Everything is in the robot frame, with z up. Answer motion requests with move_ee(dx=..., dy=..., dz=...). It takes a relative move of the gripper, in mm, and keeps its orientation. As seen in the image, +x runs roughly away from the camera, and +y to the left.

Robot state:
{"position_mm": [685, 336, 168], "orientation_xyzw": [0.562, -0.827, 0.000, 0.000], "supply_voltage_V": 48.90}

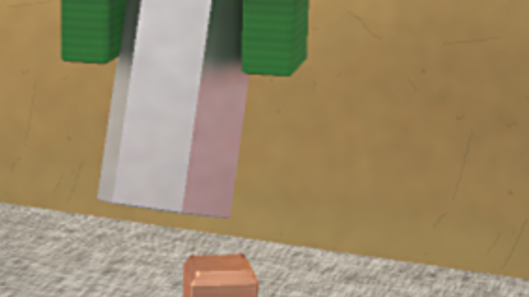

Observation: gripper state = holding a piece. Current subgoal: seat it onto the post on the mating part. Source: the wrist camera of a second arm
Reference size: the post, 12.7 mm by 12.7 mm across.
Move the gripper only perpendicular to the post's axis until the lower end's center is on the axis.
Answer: move_ee(dx=-21, dy=-9, dz=0)
